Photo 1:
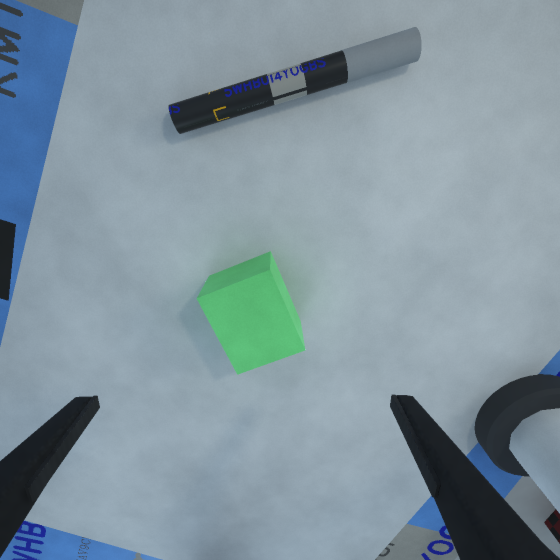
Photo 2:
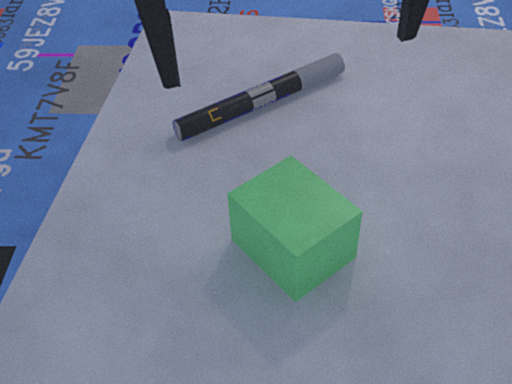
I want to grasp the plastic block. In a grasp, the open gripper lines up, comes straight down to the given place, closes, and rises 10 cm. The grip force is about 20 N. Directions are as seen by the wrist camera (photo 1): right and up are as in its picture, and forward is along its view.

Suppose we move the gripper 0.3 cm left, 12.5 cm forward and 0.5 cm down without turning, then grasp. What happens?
It slips out as the fingers close.

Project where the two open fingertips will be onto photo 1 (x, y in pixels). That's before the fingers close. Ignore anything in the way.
(187, 346) and (331, 346)

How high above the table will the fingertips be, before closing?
0.8 cm
